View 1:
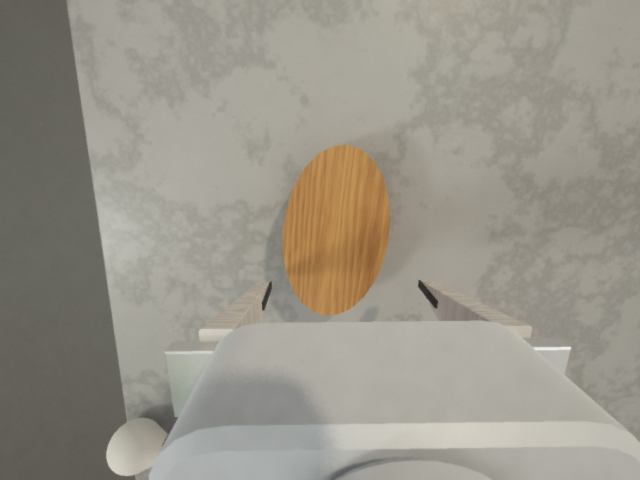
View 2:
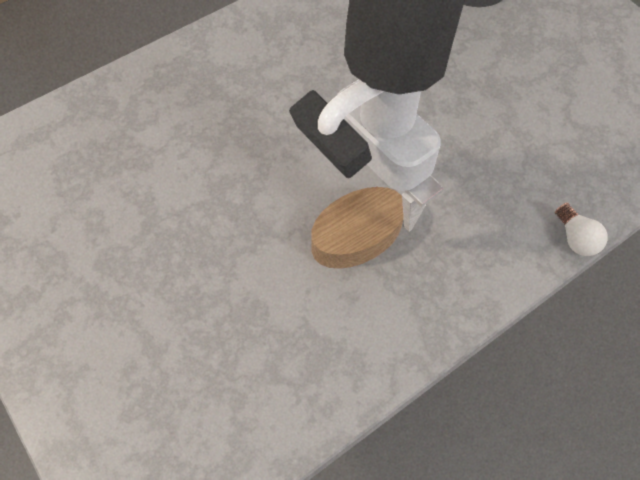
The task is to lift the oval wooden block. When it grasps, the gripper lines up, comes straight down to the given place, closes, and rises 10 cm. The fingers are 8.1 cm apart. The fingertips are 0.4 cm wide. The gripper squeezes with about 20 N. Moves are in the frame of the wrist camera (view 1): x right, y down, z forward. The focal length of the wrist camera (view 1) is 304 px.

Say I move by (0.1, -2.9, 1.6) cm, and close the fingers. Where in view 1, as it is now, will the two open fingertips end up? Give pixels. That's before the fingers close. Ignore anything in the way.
(277, 232) and (410, 231)

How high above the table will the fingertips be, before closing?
1.8 cm

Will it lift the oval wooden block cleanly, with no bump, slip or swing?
Yes.

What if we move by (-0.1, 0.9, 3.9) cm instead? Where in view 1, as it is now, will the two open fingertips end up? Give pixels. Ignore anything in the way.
(278, 289) and (397, 288)

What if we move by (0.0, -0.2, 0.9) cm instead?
(274, 279) and (413, 278)

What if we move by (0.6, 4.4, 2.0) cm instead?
(286, 351) and (416, 349)

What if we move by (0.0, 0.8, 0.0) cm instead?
(271, 299) and (418, 297)
